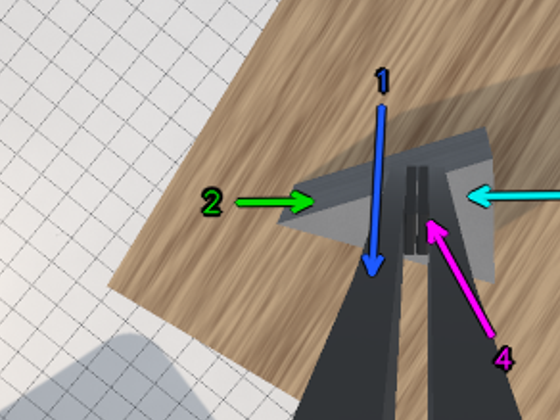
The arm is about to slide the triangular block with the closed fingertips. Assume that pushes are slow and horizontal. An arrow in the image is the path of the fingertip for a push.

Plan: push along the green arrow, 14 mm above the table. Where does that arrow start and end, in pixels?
From (238, 202) to (309, 201)

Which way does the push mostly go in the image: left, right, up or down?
right

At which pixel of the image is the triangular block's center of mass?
(421, 201)

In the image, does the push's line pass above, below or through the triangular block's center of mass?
Through it

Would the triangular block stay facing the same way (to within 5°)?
Yes.
